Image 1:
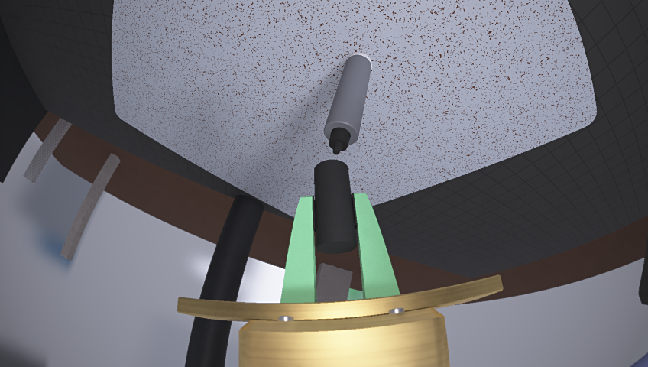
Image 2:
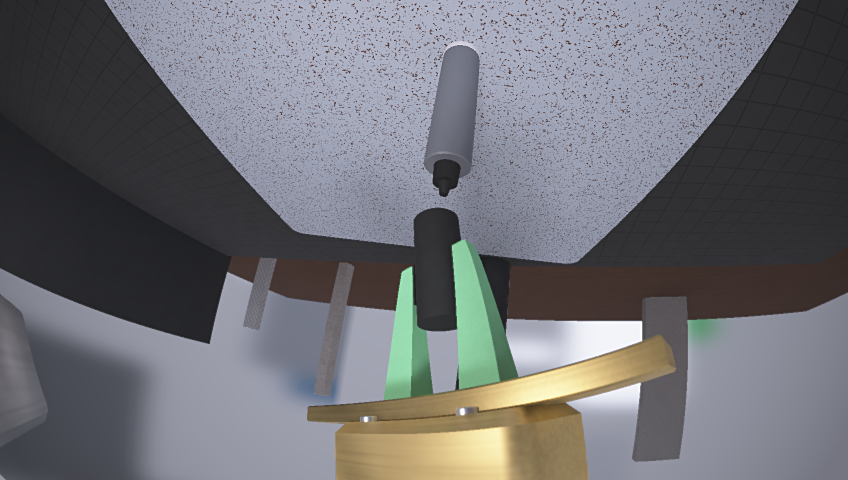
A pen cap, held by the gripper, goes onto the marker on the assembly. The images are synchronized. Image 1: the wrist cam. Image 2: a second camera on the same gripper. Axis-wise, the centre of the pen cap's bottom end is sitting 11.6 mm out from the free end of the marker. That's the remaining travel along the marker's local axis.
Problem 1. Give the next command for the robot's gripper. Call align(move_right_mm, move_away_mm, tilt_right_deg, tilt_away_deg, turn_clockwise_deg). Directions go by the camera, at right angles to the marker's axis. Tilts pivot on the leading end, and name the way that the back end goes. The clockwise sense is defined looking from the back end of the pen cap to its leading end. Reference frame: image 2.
align(1.3, 1.3, -10, 12, 0)
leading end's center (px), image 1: (331, 169)
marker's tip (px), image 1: (336, 152)
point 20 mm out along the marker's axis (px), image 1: (327, 187)
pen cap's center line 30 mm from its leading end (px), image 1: (335, 230)
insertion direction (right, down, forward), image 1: [0.22, -0.83, 0.51]
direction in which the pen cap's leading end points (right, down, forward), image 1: [-0.05, -0.84, 0.54]
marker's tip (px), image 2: (443, 194)
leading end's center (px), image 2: (436, 221)
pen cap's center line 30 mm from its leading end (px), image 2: (442, 301)
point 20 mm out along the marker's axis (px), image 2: (436, 245)
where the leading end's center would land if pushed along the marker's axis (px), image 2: (440, 192)
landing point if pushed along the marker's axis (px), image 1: (336, 150)
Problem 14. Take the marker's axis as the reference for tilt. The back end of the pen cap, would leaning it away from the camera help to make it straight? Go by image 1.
Yes
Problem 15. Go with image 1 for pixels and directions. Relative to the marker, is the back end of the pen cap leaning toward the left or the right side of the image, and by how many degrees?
Toward the right side, 15.1 degrees
